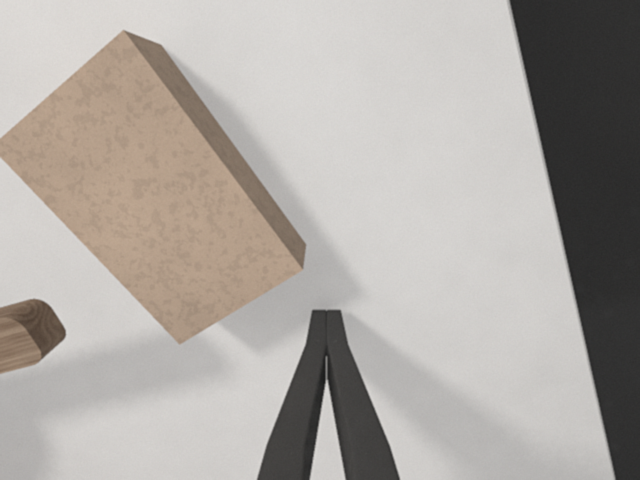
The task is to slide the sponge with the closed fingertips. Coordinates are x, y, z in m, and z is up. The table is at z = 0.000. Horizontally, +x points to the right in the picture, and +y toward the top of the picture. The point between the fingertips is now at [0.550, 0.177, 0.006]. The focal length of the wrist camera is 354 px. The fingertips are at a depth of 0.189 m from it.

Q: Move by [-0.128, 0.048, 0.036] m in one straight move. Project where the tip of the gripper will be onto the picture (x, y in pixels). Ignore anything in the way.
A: [2, 274]

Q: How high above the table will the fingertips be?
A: 0.042 m

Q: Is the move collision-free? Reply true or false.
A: false

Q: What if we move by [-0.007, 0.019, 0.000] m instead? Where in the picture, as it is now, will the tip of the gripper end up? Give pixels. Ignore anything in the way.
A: [312, 294]
